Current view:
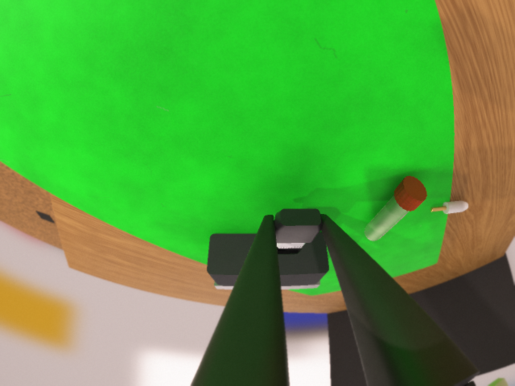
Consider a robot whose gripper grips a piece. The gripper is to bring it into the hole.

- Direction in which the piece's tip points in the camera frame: [-0.01, 0.50, 0.87]
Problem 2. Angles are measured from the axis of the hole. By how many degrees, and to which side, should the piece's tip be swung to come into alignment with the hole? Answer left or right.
3 degrees, right
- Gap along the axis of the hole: 26.5 mm
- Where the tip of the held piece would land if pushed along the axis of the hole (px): (286, 254)
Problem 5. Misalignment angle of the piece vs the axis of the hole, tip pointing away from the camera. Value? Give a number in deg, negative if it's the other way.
4
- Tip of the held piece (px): (289, 242)
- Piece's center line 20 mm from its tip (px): (294, 232)
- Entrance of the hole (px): (287, 248)
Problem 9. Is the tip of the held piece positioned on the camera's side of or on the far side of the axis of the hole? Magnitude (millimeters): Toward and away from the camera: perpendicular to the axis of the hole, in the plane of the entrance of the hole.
5.5 mm to the camera's side
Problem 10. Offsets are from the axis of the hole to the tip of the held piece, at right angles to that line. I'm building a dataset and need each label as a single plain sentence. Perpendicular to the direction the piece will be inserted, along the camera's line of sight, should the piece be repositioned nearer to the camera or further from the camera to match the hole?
It should be repositioned further from the camera.
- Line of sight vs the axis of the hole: 22 degrees
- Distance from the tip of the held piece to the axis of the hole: 5.5 mm
